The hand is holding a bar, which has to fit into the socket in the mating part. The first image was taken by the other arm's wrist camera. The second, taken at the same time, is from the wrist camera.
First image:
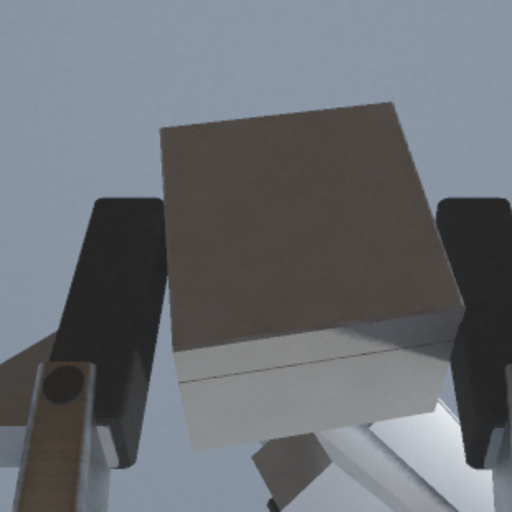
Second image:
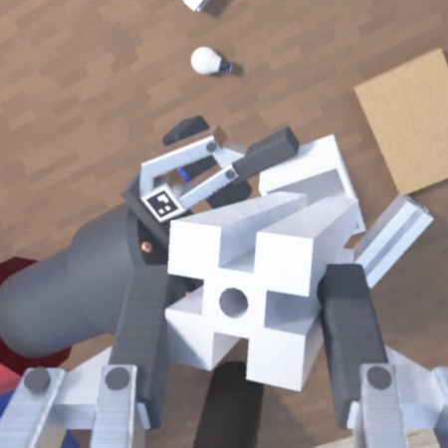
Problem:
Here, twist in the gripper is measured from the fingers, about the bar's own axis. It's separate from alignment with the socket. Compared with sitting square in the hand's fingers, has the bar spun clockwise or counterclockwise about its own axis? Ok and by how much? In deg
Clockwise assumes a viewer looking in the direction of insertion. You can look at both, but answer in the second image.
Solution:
5 degrees clockwise
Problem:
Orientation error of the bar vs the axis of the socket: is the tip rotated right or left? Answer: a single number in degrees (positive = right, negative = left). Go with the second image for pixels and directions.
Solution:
11
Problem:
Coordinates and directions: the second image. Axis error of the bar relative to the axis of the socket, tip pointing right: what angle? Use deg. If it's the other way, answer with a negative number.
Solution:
11
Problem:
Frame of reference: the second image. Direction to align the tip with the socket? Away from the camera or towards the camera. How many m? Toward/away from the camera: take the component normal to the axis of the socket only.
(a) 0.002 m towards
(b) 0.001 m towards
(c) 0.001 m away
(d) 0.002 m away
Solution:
d
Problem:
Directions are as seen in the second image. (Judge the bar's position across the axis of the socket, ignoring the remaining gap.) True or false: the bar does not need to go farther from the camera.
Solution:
False
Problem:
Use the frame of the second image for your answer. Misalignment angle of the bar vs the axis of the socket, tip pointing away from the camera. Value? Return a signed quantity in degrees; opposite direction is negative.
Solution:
26
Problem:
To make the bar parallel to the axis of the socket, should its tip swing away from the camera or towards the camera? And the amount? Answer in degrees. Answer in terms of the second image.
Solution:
26 degrees towards
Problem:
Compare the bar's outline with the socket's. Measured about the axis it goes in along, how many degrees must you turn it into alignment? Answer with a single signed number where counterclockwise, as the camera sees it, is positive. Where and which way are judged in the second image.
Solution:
+23 degrees
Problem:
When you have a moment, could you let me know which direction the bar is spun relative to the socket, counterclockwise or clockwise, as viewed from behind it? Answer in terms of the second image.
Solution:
Clockwise
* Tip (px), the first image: (306, 379)
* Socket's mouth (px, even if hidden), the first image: (295, 320)
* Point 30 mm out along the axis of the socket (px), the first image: (293, 403)
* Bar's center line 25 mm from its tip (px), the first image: (364, 432)
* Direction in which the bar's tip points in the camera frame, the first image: [-0.46, -0.65, -0.61]
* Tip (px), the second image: (315, 234)
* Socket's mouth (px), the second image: (313, 210)
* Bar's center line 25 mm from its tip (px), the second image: (301, 245)
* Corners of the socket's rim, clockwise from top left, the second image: (265, 191), (336, 167), (359, 228), (291, 249)
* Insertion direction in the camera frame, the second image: [0.07, -0.46, 0.89]
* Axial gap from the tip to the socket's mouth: 0.021 m
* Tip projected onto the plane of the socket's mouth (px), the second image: (311, 205)
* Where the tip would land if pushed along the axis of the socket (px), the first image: (309, 317)
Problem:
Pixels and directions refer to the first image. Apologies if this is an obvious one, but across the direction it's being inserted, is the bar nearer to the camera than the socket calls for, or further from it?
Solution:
further
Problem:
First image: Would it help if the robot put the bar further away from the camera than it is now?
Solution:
No
